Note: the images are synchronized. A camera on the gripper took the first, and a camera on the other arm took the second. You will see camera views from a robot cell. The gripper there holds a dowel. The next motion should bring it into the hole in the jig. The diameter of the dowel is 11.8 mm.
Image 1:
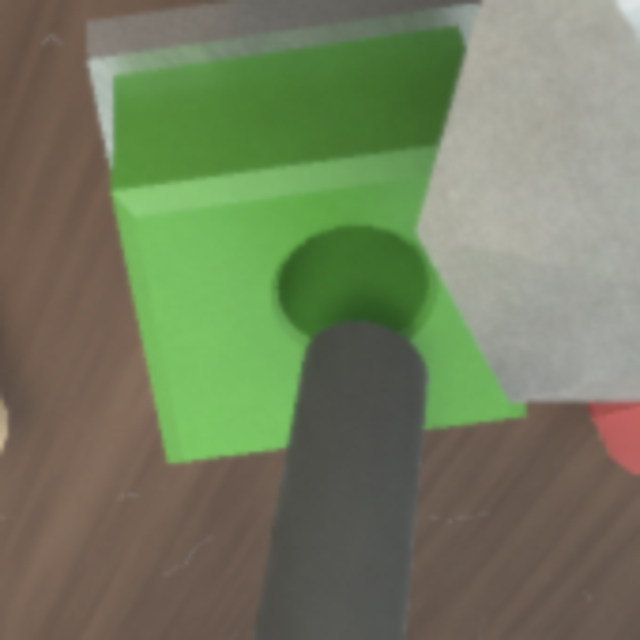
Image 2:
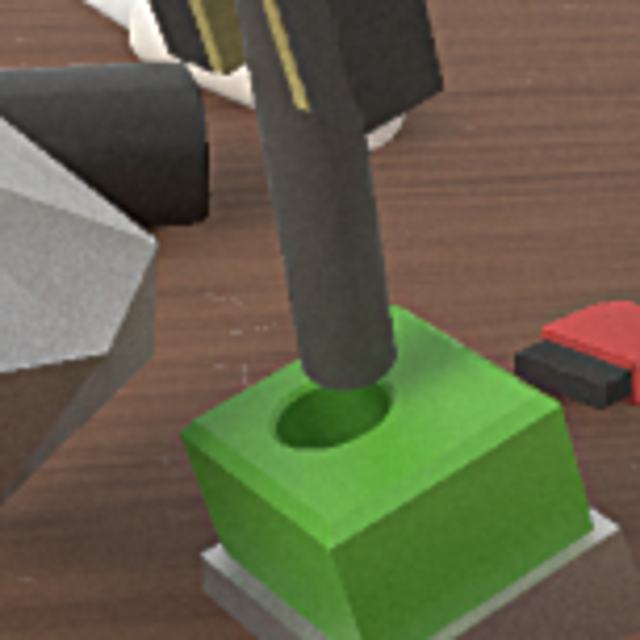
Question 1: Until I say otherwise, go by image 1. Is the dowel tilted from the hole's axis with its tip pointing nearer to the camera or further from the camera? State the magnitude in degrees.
1° nearer
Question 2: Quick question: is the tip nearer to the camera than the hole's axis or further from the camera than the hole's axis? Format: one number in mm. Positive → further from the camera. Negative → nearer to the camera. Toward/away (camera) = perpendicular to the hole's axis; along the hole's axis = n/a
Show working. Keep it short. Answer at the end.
Image 1: tip at (365, 370), hole at (354, 292)
Image 2: tip at (349, 356), hole at (331, 410)
Let g be the gap along the axis, d the offset away from image 1's camera, and s the offset to the right in image 1
s ≈ -0.3 mm
In image 1 it looks 6.9 mm out along the axis: 0.65 g + 0.76 d = 6.9
In image 2 it looks 4.0 mm across the axis (right is positive): 0.92 d - 0.39 s = 4.0
Solving: g = 5.7 mm, d = 4.2 mm
So: +4.2
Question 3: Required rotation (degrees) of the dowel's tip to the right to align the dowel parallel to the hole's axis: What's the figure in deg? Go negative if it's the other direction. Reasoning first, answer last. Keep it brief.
Tip at (365, 370)
20 mm back along its center line: (340, 550)
If it were straight, that would be at (396, 544)
The difference has a component of 56.1 px to the left
At about 12.09 px/mm, that's 56.1 / 12.09 = 4.6 mm
Its tail end leans asin(4.6 / 20) = 13° that way, so its tip points to the right
So: -13
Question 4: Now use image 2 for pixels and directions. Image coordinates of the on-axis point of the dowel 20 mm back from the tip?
(329, 234)
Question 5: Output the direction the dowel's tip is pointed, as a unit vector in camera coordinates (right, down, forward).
[0.00, 0.74, 0.68]
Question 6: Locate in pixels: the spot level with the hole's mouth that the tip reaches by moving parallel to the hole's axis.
(361, 393)
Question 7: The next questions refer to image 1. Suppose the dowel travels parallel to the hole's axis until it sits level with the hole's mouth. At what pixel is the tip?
(357, 328)
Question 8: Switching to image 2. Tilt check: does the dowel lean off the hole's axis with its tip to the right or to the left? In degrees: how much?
6° left
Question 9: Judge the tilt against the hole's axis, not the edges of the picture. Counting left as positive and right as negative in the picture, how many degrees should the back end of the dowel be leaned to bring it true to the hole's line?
6°
